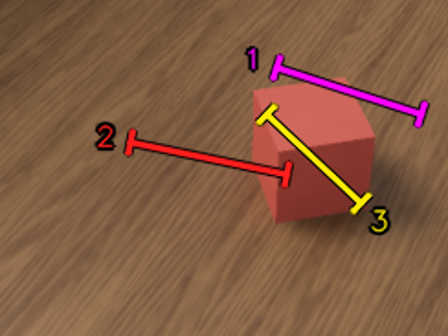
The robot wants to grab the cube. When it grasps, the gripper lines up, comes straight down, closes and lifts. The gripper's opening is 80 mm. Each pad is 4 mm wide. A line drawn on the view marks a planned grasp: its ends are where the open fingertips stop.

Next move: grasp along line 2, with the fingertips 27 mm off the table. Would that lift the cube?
No.
